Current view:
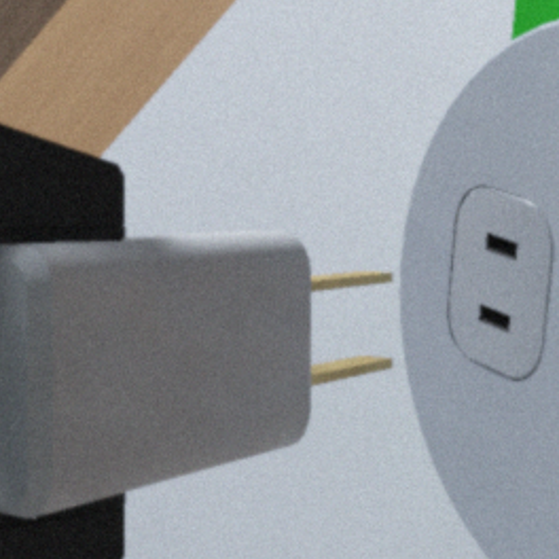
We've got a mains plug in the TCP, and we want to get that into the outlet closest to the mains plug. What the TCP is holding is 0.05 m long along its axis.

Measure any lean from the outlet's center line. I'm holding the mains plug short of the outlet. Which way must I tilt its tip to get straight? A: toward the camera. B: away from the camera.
A
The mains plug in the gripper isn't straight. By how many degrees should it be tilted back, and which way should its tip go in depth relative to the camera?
10.2°, tip toward the camera
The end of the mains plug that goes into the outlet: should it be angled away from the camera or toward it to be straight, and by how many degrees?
Toward the camera, 10.2°
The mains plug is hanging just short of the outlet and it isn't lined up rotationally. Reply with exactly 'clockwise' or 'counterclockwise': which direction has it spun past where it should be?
counterclockwise
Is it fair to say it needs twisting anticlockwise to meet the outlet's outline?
No
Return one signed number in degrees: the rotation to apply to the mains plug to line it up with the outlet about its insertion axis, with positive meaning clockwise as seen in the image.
11.7
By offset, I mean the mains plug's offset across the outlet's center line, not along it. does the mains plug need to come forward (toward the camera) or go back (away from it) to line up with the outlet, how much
back, 1.2 mm
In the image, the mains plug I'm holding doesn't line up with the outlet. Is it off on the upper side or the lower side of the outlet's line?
lower
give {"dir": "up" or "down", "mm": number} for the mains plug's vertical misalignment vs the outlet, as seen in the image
{"dir": "down", "mm": 2.3}
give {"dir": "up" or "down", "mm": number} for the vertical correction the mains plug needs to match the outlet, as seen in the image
{"dir": "up", "mm": 2.3}
